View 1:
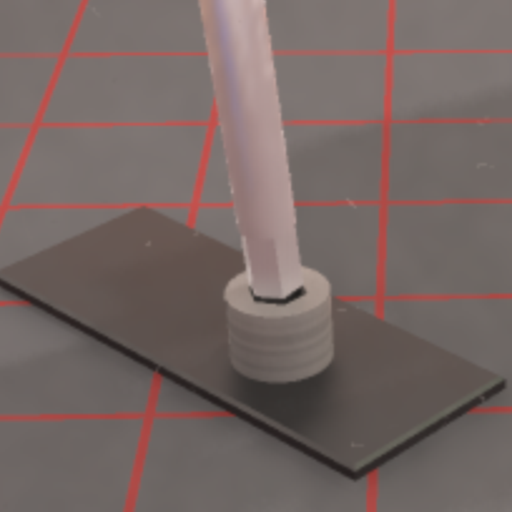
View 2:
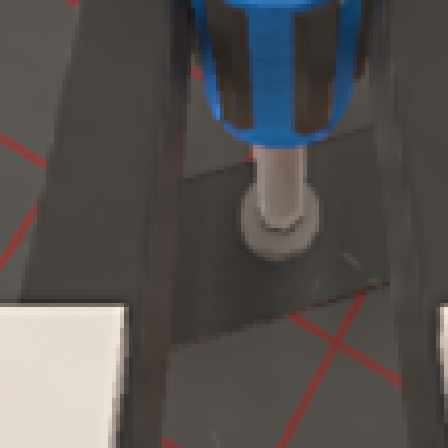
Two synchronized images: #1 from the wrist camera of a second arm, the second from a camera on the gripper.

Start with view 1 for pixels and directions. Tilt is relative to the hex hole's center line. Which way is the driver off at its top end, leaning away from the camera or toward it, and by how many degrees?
Toward the camera, 5°
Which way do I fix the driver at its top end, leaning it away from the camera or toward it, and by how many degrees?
Away from the camera, 5°
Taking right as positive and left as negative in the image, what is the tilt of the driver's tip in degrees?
4°
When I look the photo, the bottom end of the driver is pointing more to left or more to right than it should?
right
